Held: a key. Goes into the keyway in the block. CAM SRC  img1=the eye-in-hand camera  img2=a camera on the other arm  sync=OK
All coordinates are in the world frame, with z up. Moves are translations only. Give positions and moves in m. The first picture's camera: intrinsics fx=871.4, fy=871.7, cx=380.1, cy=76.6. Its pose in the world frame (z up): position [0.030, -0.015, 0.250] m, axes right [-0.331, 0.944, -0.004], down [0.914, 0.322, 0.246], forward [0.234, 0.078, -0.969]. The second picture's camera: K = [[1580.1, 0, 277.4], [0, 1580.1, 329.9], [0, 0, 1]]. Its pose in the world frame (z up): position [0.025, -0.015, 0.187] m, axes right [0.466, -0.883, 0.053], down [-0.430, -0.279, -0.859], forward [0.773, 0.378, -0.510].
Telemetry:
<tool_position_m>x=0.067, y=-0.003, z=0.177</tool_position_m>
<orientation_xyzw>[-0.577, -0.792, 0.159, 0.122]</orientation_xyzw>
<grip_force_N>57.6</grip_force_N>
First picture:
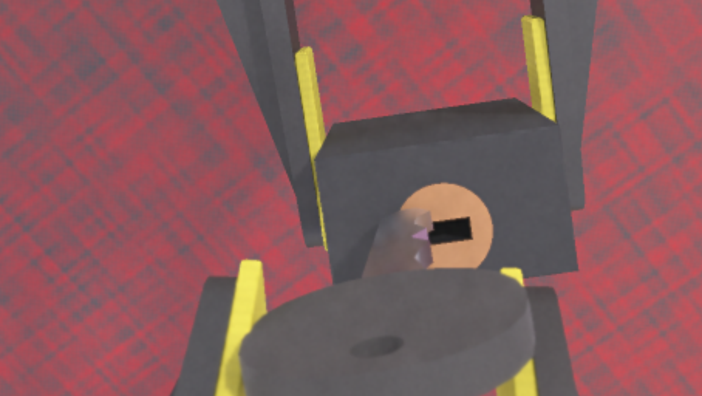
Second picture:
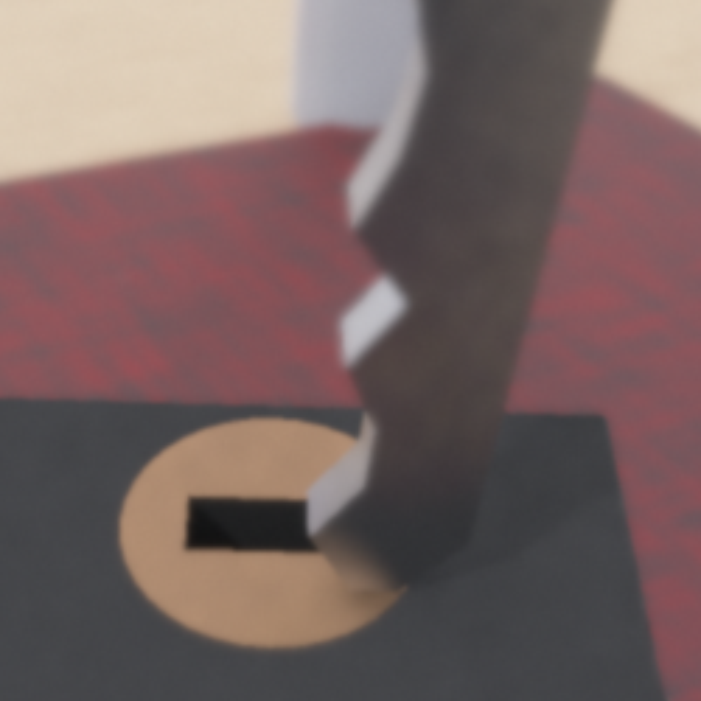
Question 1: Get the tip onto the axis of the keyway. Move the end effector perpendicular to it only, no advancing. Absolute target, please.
x=0.067, y=0.002, z=0.177

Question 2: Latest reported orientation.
[-0.577, -0.792, 0.159, 0.122]
